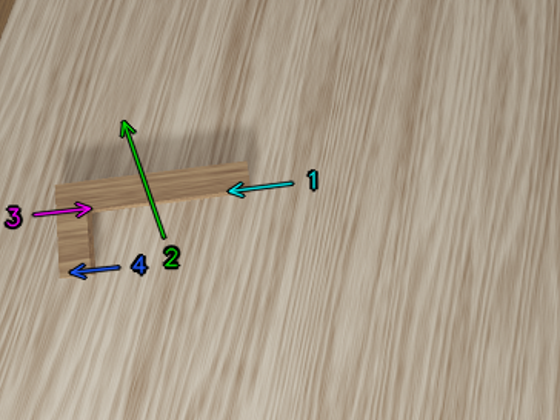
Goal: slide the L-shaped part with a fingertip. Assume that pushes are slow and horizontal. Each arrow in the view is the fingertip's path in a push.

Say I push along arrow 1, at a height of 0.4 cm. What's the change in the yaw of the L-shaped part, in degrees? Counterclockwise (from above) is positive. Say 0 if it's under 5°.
0
